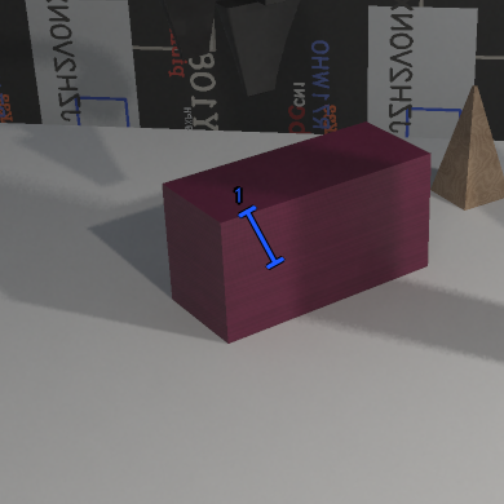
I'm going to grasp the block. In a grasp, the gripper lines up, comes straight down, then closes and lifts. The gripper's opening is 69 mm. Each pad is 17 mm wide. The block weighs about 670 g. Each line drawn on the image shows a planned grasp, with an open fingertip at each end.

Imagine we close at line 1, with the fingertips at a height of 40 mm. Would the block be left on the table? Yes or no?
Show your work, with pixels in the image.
Open fingertips: [247, 211] and [275, 262]
Way in: a finger hits the block at [261, 205].
Answer: Yes
